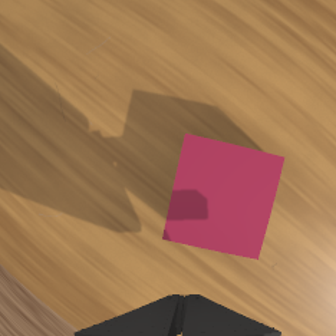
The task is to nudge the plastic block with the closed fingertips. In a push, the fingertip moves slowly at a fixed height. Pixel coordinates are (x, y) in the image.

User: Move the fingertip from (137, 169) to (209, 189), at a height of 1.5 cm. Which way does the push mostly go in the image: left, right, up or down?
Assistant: right

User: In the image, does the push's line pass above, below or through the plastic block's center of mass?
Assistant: Through it

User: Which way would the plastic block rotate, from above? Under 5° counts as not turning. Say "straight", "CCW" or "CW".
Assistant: straight
